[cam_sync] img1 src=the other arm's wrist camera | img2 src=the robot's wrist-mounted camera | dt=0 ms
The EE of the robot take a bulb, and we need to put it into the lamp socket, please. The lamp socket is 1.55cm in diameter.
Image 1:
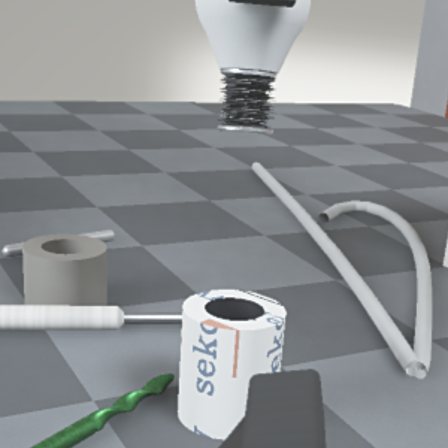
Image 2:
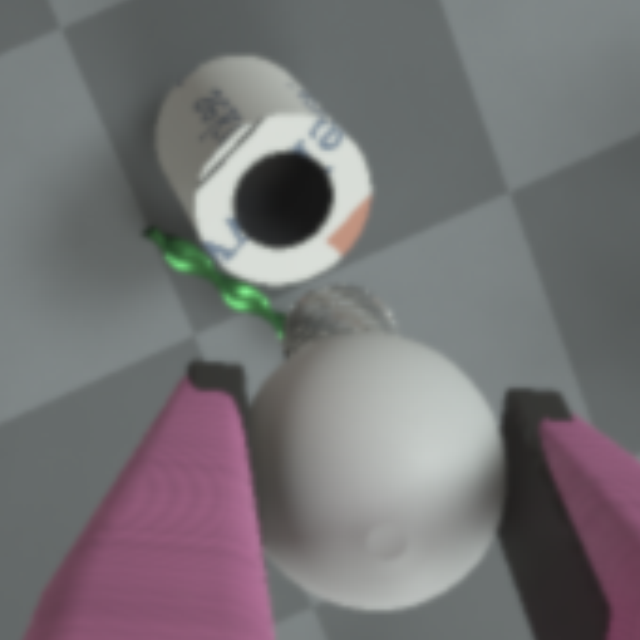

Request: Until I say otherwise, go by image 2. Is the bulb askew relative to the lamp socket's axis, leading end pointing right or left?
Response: Right
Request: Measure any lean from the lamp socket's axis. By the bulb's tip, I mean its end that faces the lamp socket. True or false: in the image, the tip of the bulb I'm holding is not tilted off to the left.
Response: True
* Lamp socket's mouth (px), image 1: [234, 308]
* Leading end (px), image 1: [245, 132]
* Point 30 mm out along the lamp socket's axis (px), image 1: [243, 193]
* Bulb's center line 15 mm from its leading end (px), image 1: [249, 66]
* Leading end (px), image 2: [338, 334]
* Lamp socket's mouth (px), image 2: [283, 200]
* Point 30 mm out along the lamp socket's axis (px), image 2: [345, 284]
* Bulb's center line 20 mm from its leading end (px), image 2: [357, 417]
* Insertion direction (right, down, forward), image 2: [-0.16, -0.24, 0.96]
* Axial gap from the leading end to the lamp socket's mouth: 43.8 mm
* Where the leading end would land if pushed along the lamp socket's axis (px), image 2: [248, 201]
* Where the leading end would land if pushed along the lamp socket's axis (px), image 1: [233, 301]
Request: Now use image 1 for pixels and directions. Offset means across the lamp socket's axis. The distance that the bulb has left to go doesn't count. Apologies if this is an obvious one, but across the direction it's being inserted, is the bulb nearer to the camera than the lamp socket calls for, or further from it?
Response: further
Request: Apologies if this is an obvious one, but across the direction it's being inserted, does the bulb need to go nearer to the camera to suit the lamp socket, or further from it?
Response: nearer
